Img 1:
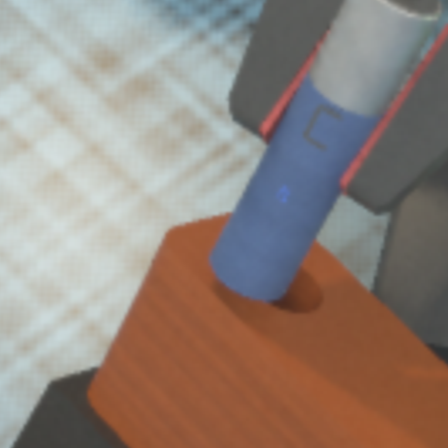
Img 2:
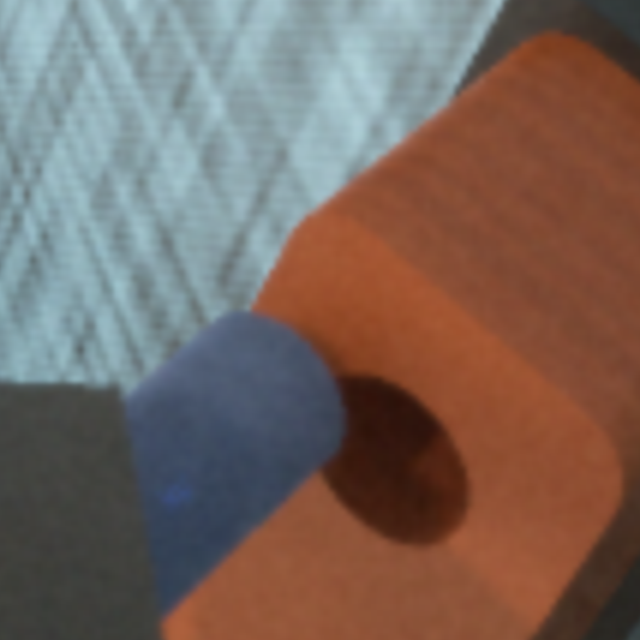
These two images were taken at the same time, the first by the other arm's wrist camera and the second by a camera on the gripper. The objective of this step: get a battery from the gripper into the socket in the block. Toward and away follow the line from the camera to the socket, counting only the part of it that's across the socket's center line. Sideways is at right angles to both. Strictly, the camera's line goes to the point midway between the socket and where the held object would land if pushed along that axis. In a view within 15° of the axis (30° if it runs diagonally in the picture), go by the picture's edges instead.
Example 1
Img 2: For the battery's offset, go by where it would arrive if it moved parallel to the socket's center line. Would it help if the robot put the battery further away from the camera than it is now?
No
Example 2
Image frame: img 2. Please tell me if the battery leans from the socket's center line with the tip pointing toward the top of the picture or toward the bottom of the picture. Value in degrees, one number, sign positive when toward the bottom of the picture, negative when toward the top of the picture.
-1
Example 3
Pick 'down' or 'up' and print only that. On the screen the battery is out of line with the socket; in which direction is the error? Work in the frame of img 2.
up
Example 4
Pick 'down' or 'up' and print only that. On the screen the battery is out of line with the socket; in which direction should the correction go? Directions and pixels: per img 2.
down
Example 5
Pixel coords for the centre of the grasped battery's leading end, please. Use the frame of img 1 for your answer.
(246, 274)
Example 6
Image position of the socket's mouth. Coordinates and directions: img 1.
(282, 283)
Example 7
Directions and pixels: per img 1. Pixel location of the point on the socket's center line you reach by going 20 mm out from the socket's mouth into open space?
(347, 162)
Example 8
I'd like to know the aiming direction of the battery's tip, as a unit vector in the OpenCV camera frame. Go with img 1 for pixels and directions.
[-0.42, 0.74, 0.53]
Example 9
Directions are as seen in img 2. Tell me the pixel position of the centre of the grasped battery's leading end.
(273, 387)
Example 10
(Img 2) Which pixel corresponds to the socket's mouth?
(386, 459)
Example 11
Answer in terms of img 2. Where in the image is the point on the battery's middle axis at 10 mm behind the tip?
(179, 471)
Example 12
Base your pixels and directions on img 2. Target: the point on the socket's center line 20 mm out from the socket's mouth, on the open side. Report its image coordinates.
(195, 638)
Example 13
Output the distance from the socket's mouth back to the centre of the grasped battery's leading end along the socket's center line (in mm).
2.6 mm
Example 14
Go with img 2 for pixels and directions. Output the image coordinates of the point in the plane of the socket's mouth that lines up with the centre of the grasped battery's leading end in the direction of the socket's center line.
(296, 367)
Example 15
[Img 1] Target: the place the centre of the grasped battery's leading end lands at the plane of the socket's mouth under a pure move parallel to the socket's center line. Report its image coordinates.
(238, 290)
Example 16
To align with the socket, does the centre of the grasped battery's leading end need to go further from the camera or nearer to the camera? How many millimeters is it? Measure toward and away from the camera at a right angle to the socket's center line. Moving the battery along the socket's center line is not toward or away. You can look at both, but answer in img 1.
Further, 6.1 mm
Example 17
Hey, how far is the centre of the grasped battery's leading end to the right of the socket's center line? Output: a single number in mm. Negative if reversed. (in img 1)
-4.4
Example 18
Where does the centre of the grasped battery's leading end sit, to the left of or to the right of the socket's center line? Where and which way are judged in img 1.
Left
